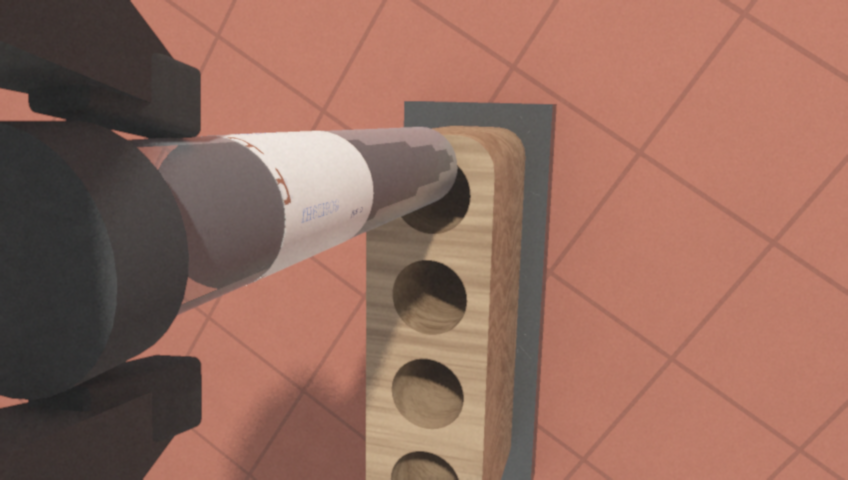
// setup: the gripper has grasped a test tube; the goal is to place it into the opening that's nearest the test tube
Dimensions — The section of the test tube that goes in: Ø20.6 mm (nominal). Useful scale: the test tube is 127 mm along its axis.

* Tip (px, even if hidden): (420, 165)
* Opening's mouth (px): (431, 194)
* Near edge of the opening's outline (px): (467, 180)
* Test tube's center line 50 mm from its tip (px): (347, 182)
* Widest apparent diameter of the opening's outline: 81 px
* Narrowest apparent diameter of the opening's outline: 76 px
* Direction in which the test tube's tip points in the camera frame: [0.27, -0.17, 0.95]
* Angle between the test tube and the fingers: 10.4°
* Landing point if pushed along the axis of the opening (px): (422, 165)
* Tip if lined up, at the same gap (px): (430, 195)

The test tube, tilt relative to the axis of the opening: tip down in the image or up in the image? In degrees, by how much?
Down, 1.2°

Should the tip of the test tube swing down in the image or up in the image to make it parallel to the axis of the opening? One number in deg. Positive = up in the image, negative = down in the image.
1.2

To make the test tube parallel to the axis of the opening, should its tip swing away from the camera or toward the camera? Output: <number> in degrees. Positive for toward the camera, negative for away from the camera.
0.5

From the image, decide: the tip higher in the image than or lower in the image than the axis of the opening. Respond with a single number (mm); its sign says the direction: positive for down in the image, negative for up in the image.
-8.3

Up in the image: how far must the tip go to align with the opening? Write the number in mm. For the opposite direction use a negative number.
-8.3
